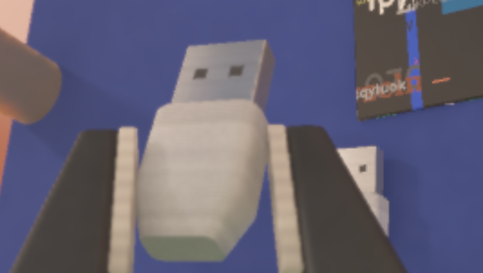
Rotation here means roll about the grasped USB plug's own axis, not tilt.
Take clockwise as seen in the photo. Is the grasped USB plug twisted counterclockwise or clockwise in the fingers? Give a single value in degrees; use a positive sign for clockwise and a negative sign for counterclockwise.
-20
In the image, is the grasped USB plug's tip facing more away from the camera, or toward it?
Away
